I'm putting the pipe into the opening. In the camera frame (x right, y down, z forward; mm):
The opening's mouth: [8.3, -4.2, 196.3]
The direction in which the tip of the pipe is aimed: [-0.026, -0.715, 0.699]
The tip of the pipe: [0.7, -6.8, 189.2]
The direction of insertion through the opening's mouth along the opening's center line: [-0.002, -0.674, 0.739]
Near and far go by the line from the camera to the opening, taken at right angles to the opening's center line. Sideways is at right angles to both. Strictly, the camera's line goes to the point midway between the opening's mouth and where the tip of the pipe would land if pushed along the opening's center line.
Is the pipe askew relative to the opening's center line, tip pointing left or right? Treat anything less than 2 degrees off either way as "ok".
ok

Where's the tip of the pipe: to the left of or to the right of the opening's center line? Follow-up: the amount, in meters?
0.0074 m left

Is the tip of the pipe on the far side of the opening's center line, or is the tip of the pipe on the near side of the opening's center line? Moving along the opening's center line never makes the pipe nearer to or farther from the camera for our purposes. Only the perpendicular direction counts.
Near side

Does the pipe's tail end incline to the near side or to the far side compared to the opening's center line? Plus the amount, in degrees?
3 degrees to the far side
